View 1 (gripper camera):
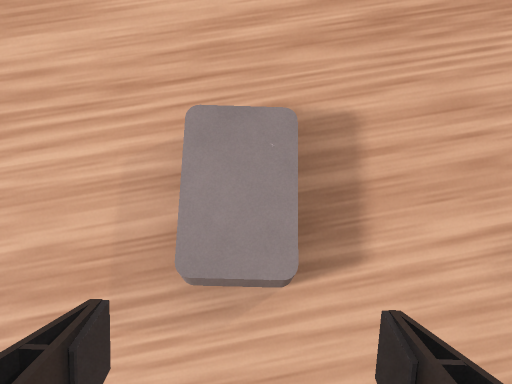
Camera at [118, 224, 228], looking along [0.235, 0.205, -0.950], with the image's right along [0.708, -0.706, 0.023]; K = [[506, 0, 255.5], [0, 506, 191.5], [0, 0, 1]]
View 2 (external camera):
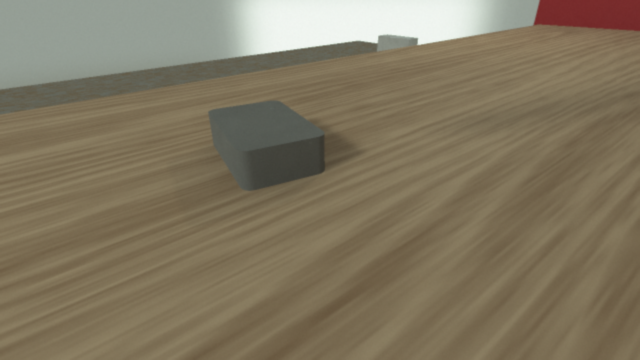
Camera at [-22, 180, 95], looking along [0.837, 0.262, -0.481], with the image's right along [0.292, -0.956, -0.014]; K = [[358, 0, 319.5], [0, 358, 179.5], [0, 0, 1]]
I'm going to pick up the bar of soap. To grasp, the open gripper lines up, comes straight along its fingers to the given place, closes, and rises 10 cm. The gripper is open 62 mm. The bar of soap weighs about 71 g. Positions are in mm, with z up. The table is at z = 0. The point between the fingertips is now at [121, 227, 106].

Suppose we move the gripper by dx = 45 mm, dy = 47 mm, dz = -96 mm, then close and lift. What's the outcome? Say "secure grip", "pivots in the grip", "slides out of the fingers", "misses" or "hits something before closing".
secure grip
